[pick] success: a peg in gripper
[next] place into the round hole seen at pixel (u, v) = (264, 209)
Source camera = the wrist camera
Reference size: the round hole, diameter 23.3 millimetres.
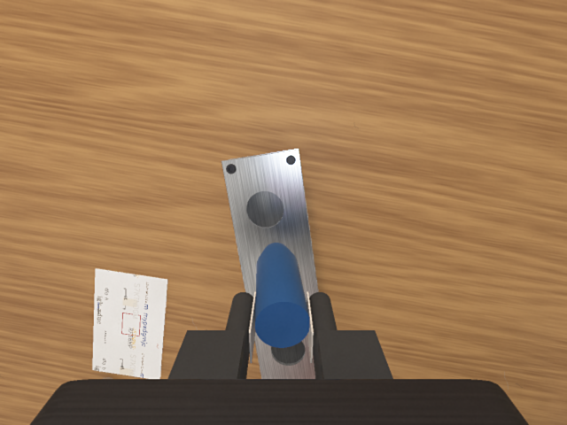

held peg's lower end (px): (276, 254)
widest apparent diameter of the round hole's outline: 38 px
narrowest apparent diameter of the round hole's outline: 36 px
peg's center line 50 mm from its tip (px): (281, 312)
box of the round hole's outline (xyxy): [246, 191, 283, 228]
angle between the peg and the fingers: 4 deg
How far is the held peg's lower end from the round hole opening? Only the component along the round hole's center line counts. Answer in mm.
Can't tell exactly from nearly end-on: roughly 24 to 45 mm. A look from the side would help.
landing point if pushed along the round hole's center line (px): (278, 239)
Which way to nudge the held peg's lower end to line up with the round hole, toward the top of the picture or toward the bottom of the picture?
up
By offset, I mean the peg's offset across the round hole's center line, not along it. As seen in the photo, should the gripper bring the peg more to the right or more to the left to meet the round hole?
It should bring it more to the left.
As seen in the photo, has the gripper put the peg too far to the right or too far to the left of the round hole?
It has put it too far to the right.
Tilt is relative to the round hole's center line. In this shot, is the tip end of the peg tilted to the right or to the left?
It's tilted to the left.
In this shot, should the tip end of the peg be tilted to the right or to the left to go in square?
It should be tilted to the right.
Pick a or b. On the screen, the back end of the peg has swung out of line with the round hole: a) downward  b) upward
a
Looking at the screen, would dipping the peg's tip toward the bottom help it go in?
Yes
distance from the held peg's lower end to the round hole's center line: 21 mm
